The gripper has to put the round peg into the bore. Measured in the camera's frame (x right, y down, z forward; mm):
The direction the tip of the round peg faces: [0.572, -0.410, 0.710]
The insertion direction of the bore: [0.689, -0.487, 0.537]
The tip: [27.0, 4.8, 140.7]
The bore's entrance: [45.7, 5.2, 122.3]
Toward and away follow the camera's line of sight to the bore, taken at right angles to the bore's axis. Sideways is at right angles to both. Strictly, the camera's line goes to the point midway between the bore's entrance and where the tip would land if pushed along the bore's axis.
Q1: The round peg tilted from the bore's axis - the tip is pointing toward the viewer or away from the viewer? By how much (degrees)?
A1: away, 12°

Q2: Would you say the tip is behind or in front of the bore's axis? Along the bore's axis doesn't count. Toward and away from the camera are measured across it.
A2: behind

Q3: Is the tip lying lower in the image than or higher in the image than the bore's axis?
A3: higher
